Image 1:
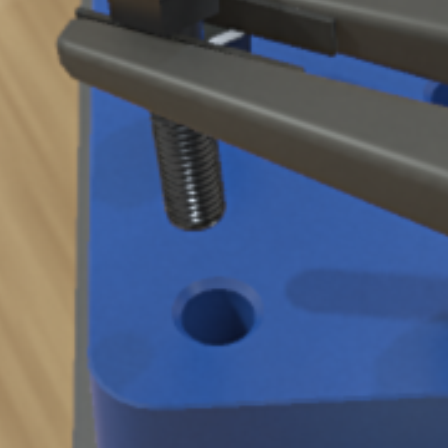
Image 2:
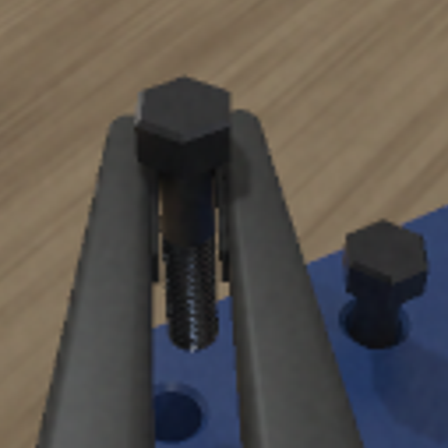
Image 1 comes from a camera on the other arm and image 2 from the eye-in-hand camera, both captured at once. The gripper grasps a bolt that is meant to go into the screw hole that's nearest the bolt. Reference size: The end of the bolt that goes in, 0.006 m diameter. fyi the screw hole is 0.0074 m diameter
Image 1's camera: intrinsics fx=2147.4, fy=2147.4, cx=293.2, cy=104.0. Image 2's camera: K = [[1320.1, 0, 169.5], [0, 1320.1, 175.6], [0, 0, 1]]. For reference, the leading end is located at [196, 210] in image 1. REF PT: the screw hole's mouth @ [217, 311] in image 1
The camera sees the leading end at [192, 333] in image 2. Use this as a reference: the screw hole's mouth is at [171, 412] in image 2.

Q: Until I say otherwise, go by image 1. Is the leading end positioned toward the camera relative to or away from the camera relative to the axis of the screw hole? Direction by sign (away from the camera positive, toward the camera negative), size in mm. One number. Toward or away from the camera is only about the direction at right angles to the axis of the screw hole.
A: 4
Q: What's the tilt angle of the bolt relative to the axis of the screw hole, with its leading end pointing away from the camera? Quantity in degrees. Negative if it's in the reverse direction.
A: 1.0
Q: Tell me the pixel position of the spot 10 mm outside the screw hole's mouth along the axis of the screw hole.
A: [215, 241]
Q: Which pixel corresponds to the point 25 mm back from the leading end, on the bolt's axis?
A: [168, 18]
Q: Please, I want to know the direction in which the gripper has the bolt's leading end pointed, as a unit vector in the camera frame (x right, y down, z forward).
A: [0.06, 0.71, 0.70]
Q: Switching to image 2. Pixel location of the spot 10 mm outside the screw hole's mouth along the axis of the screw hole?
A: [172, 358]
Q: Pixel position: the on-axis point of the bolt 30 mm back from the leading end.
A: [184, 127]
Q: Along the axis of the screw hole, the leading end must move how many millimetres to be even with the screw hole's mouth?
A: 11 mm
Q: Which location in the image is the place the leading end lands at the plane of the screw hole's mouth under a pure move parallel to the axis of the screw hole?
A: [190, 390]
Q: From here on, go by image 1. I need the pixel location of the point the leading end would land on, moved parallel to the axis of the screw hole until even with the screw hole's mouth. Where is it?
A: [199, 284]
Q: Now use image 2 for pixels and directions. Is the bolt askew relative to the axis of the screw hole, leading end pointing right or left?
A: Right
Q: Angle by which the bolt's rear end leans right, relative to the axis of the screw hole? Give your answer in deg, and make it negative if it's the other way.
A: -2.8
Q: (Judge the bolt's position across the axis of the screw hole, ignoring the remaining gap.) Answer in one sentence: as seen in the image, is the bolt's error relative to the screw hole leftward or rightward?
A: Its error is rightward.
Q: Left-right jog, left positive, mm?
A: 2 mm
